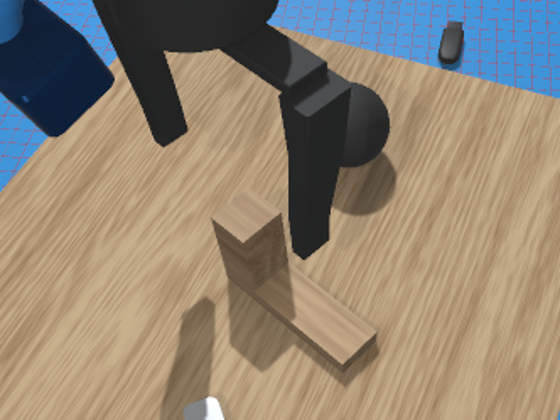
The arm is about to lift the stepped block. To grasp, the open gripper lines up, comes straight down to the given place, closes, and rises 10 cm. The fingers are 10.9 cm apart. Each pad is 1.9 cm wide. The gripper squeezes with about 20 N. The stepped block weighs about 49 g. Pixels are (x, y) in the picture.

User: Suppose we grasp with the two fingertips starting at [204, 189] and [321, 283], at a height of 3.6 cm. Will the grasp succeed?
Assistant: Yes.
